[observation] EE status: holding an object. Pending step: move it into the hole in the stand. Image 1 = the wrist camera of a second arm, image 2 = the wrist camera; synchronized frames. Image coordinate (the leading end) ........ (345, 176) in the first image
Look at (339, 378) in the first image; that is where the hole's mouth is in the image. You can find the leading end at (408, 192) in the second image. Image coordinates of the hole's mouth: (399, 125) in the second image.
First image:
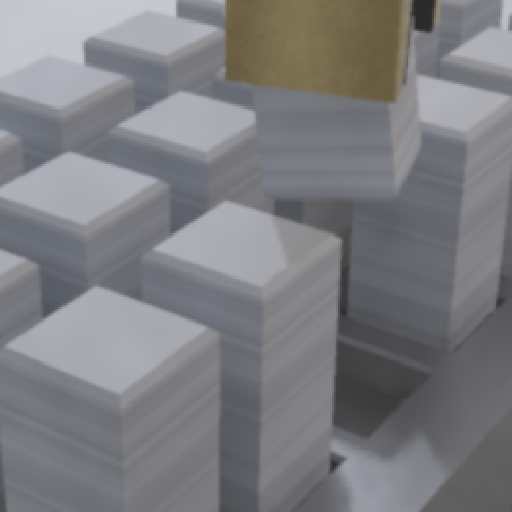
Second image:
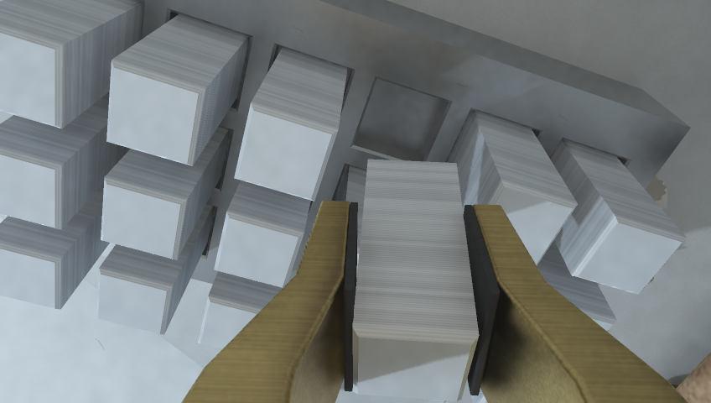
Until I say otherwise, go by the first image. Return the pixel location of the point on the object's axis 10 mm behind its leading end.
(338, 105)
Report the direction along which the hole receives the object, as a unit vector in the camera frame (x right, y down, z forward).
[0.01, 0.87, 0.49]
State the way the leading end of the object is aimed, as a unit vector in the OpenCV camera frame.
[0.14, 0.90, 0.42]
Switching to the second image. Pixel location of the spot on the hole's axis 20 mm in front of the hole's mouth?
(403, 160)
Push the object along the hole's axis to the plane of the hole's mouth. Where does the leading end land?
(402, 127)
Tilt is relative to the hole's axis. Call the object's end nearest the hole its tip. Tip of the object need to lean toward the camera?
No
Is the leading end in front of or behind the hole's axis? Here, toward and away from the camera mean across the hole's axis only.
behind
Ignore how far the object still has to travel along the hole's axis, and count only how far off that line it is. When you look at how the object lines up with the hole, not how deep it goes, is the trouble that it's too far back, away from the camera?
Yes
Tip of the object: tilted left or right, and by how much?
Right by 3°
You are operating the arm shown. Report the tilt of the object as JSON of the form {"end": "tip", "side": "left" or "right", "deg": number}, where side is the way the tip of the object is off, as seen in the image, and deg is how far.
{"end": "tip", "side": "right", "deg": 3}
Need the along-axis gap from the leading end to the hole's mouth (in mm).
33
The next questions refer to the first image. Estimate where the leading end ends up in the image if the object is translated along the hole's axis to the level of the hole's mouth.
(334, 380)
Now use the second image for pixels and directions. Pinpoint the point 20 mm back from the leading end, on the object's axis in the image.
(409, 263)
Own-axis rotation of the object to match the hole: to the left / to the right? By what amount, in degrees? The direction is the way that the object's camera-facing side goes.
17 degrees right
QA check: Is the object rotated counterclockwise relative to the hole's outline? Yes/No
Yes
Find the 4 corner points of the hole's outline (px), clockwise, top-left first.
(376, 79), (449, 102), (420, 166), (353, 146)
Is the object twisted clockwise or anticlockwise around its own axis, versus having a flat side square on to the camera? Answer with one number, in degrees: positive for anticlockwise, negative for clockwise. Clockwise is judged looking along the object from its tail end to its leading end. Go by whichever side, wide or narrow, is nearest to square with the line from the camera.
-4
